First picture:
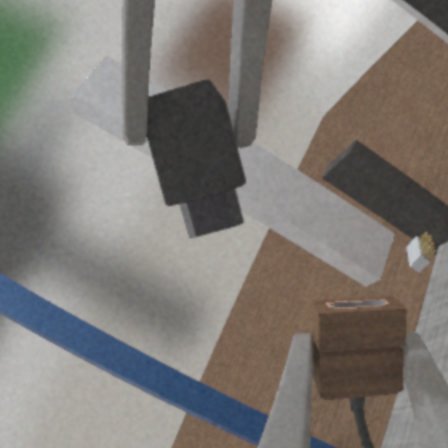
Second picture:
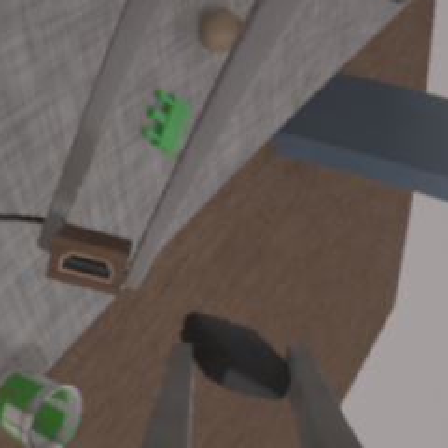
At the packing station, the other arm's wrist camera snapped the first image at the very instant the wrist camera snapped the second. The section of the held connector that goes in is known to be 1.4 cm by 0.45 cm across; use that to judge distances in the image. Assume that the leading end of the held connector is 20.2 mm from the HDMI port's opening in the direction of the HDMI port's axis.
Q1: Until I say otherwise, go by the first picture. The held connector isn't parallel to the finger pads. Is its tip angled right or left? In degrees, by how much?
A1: 17° right
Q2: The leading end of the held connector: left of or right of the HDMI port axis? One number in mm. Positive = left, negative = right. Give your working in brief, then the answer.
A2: Tip at (216, 230), HDMI port at (357, 304)
Gap along the axis ≈ 20.2 mm
Pushed straight in, it lands at (221, 310)
Its miss has a component of 137.4 px left
Scale that way ≈ 3.96 px/mm
Offset = 137.4 / 3.96 = 34.7 mm
=> +34.7
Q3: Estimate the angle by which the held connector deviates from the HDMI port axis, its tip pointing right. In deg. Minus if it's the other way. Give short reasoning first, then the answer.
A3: Tip at (216, 230)
30 mm back along its center line: (184, 111)
If it were straight, that would be at (212, 107)
The difference has a component of 27.0 px left
At about 4.15 px/mm, that's 27.0 / 4.15 = 6.5 mm
Its back end leans asin(6.5 / 30) = 13° that way, so its tip points right
=> +13
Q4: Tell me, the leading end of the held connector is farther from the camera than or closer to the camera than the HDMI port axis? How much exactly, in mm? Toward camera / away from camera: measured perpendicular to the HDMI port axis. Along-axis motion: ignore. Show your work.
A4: The first picture: tip at (216, 230), HDMI port at (357, 304)
The second picture: tip at (208, 322), HDMI port at (86, 266)
Let g be the gap along the axis, d the offset away from the first picture's camera, and s the offset to the right in the first picture
s ≈ -34.7 mm
In the first picture it looks 17.8 mm out along the axis: 0.96 g + 0.27 d + 0.03 s = 17.8
In the second picture it looks 1.1 mm out along the axis: 0.25 g + 0.97 d + 0.06 s = 1.1
Solving: g = 20.2 mm, d = -1.9 mm
=> 1.9 mm closer
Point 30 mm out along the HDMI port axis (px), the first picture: (357, 186)
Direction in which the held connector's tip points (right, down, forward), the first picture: [0.23, 0.92, 0.32]
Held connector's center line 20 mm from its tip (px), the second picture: (233, 353)
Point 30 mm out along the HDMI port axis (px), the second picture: (74, 294)
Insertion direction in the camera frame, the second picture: [-0.08, -0.32, 0.94]
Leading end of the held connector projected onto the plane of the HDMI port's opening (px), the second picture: (202, 300)
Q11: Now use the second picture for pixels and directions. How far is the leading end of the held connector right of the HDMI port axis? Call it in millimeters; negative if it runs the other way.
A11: +32.9
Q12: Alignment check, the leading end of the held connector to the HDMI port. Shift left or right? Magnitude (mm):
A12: 32.9 mm left
